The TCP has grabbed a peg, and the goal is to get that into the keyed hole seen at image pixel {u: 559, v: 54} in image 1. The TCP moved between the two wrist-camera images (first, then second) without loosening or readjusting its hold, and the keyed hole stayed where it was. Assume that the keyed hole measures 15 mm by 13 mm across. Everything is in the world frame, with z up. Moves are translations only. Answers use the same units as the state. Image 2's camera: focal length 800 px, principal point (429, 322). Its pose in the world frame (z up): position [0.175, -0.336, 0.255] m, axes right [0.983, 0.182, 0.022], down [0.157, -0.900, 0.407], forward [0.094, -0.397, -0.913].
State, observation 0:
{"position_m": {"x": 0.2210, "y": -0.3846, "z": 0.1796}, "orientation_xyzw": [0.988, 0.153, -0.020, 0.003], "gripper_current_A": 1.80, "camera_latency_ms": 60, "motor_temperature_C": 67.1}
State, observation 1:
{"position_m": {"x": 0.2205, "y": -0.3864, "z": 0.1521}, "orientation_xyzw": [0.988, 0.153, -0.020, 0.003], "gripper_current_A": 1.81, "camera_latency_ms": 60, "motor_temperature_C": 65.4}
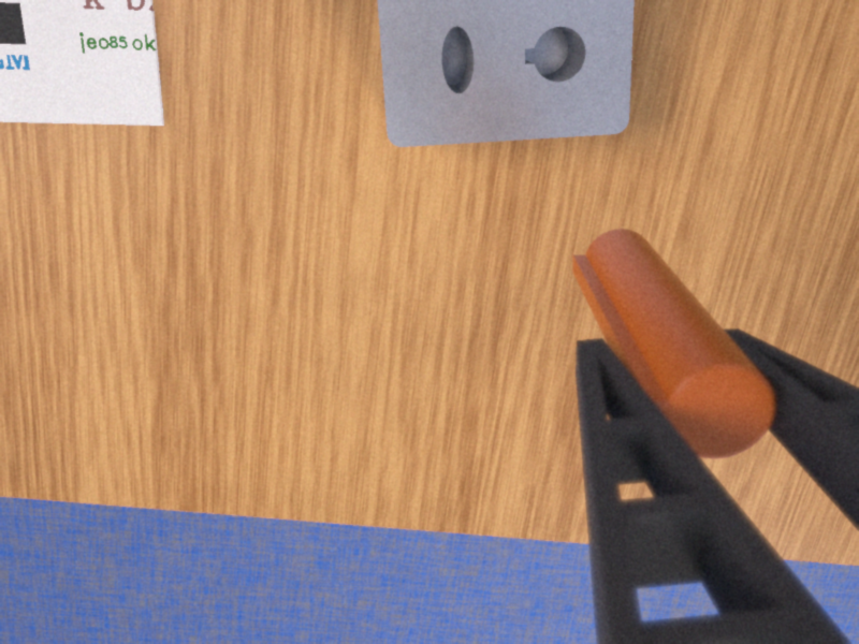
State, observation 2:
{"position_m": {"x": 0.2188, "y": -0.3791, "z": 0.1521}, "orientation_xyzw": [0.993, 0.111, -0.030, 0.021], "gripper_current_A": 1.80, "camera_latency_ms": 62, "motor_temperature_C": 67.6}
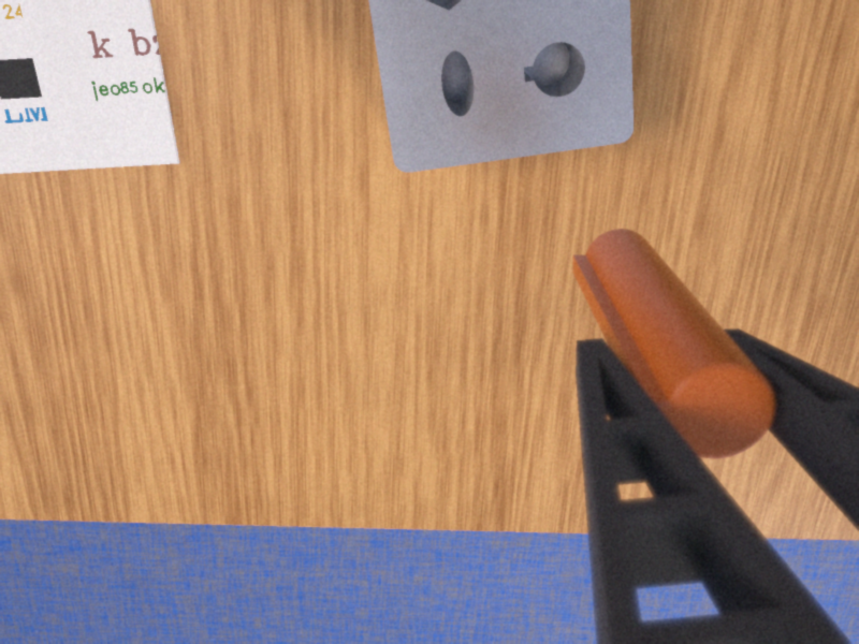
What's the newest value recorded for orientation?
[0.993, 0.111, -0.030, 0.021]

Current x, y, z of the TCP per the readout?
{"x": 0.2188, "y": -0.3791, "z": 0.1521}

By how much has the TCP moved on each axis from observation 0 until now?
{"x": -0.0022, "y": 0.0055, "z": -0.0275}

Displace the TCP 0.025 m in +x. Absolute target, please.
{"x": 0.2438, "y": -0.3791, "z": 0.1521}
